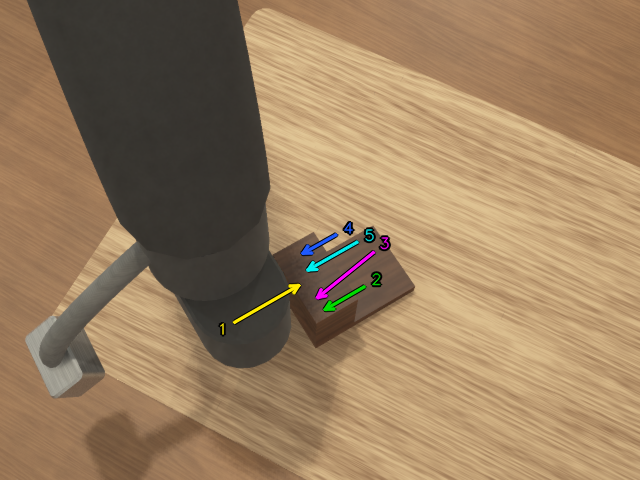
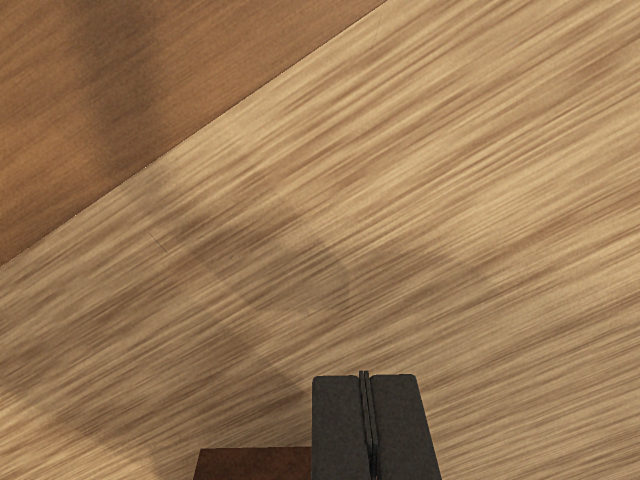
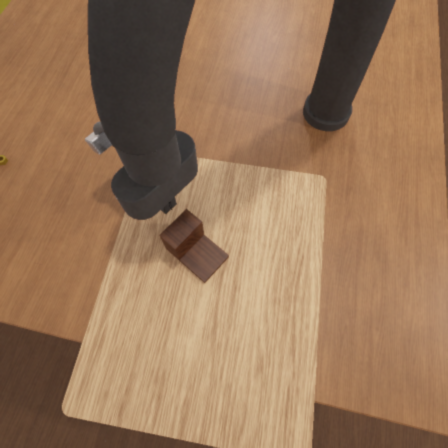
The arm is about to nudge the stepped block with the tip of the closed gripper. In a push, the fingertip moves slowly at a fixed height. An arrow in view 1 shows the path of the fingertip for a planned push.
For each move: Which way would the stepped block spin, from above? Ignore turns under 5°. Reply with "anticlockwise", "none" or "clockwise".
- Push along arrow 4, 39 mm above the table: anticlockwise
